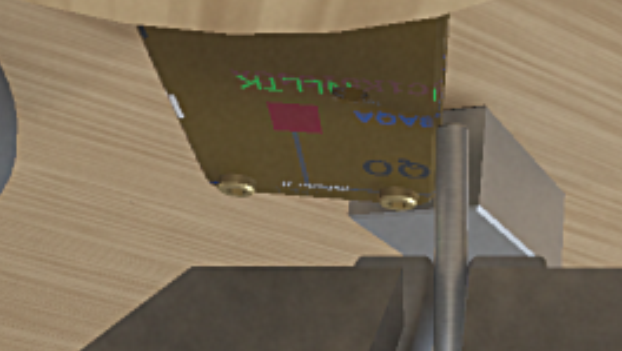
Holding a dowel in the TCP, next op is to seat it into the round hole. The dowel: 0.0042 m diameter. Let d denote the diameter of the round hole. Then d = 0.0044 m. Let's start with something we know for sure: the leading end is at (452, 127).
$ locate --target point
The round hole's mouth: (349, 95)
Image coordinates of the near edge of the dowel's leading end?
(453, 123)
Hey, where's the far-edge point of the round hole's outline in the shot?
(349, 103)
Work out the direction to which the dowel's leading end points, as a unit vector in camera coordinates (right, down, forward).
[0.00, -0.96, 0.28]
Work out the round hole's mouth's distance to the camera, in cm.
13.9 cm
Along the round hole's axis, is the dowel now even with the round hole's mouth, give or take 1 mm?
Yes
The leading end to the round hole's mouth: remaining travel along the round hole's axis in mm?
0.3 mm
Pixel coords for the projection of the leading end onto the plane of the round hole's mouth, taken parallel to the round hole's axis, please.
(452, 125)
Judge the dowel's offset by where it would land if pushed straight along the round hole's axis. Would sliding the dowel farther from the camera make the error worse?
Yes
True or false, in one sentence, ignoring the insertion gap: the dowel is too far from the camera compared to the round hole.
True, it is too far from the camera.
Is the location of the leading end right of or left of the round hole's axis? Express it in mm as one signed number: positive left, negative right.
-13.3
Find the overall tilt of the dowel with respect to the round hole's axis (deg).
4.6
